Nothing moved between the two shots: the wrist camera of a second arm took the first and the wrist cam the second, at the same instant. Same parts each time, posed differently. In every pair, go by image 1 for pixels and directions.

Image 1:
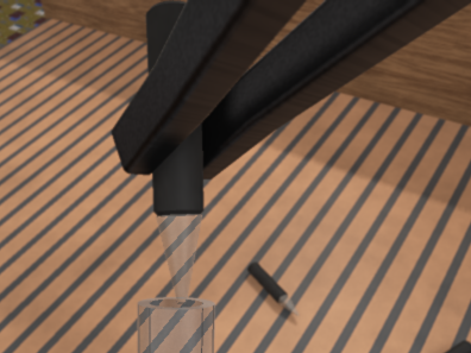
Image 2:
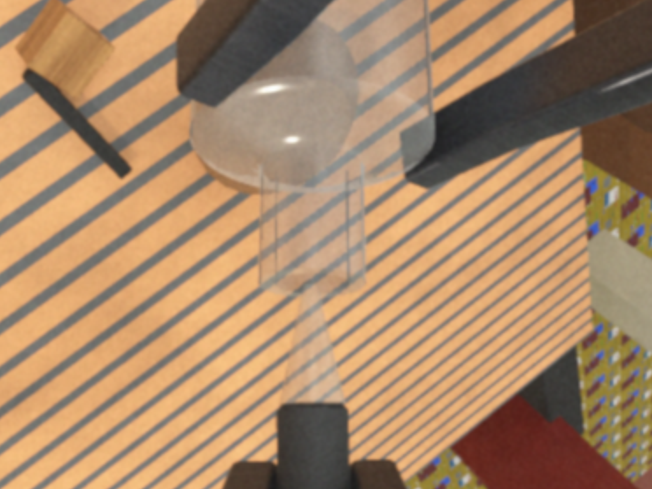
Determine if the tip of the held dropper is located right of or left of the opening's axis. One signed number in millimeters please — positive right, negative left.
1.4

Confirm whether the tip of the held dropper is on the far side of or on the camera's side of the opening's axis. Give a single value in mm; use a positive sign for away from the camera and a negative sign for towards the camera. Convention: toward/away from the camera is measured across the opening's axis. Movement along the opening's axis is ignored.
-1.2

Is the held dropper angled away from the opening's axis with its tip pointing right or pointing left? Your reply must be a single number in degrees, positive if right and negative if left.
3

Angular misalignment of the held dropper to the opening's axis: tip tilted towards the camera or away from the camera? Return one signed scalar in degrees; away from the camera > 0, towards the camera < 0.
-1

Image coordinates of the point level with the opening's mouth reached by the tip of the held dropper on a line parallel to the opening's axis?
[182, 303]

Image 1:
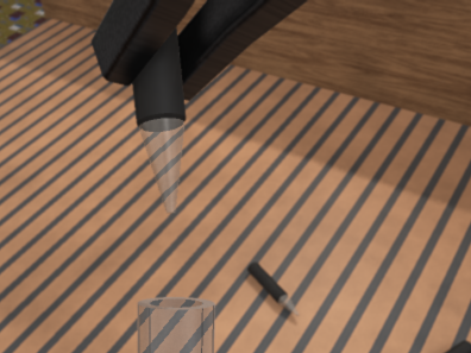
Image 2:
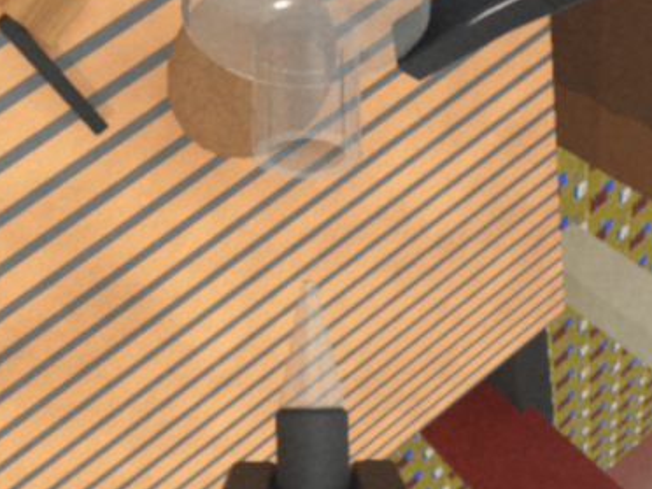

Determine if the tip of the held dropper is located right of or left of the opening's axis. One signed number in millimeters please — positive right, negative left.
-1.5

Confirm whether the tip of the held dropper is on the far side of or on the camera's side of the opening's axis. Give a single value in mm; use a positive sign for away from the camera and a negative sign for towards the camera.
1.6

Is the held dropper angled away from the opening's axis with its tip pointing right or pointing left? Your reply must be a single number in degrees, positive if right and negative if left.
7

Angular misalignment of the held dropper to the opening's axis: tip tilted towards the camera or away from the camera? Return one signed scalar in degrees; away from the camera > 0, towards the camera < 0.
-6

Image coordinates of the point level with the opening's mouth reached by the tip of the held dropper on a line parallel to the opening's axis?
[170, 301]

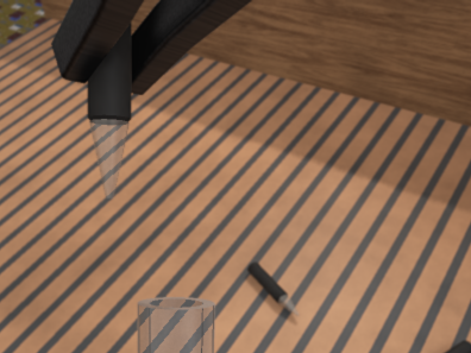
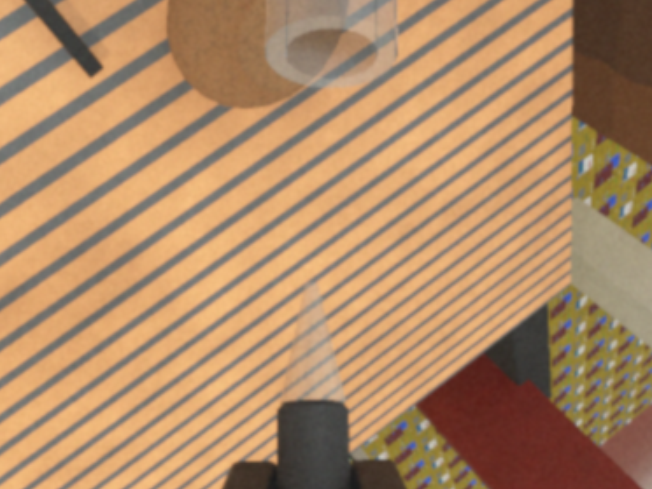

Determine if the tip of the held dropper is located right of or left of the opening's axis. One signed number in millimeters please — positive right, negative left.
-17.7

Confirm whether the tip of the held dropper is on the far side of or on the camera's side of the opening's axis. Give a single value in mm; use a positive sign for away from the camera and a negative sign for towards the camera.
25.9

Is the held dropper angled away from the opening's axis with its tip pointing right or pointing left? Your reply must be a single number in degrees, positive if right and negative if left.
0

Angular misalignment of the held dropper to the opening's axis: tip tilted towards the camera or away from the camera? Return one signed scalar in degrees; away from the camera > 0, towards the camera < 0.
3

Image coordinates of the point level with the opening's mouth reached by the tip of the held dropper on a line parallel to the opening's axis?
[110, 289]
